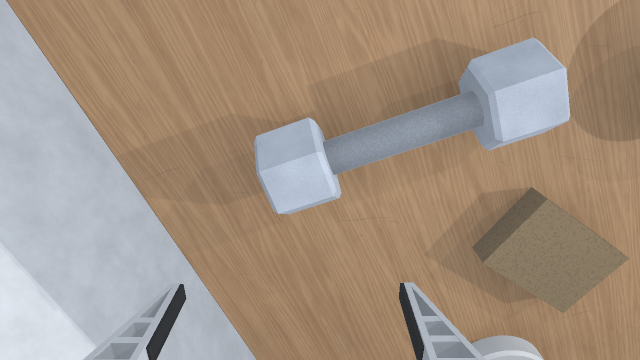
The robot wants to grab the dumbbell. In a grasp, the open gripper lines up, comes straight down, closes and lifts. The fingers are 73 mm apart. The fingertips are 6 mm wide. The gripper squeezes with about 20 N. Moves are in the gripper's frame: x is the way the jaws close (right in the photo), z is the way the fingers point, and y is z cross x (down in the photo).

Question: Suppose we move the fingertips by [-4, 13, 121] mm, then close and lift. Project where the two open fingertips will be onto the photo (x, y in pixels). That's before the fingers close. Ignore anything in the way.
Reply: [244, 183] and [355, 182]

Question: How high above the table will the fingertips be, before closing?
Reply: 40 mm

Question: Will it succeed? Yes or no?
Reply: No

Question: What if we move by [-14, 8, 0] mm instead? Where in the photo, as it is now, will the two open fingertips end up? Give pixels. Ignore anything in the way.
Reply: [150, 310] and [358, 309]

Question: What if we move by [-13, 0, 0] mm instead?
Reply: [148, 291] and [362, 290]

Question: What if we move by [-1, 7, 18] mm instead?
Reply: [200, 274] and [385, 273]

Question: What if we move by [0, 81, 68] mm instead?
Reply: [244, 322] and [365, 321]
